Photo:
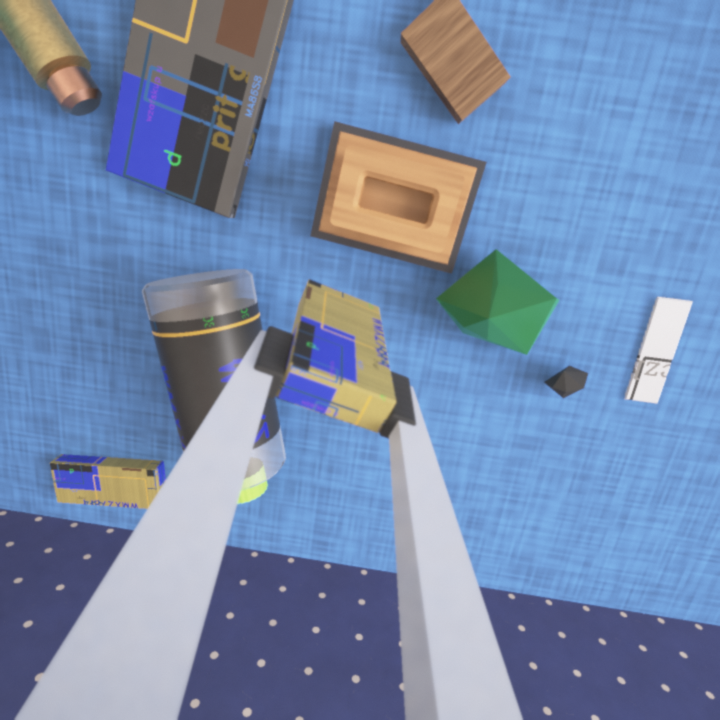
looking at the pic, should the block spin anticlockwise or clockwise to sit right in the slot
anticlockwise
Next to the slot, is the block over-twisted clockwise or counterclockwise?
clockwise
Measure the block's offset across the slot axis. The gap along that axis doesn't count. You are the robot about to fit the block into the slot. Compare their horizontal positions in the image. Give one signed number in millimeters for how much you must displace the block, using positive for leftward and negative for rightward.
-18 mm
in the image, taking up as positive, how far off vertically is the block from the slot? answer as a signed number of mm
-33 mm
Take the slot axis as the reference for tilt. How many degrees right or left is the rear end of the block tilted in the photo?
5.4° right.
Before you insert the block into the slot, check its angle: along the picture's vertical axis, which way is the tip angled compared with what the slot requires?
Up
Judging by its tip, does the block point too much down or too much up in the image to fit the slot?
up
